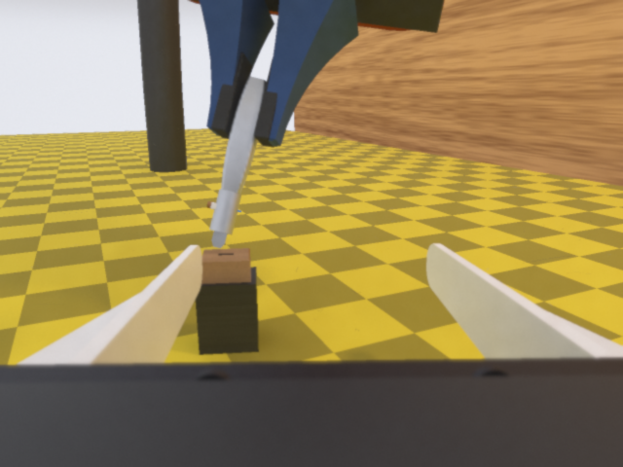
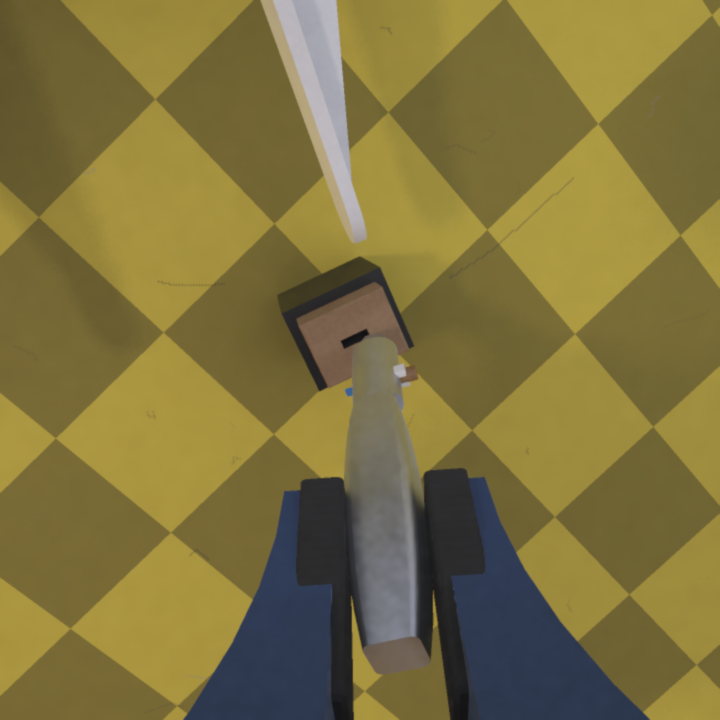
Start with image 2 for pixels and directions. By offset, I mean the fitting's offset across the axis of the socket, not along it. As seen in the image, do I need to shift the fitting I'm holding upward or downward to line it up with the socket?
downward
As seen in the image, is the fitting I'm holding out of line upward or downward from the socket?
upward
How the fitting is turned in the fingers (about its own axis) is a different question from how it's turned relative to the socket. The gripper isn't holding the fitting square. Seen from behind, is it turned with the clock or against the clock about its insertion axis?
It's turned against the clock.
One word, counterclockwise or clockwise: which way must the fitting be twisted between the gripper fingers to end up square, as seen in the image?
clockwise
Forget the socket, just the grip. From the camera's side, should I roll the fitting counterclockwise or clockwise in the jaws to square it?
clockwise
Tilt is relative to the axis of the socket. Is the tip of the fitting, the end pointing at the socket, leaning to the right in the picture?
Yes
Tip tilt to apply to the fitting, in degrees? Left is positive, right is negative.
+7°
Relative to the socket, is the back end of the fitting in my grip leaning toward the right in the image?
No
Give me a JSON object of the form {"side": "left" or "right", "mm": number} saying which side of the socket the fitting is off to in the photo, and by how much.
{"side": "right", "mm": 2.7}
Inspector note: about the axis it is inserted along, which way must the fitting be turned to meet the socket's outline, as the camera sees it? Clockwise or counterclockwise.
counterclockwise
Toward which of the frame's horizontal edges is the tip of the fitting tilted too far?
Toward the top edge
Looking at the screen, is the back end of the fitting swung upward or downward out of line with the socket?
downward
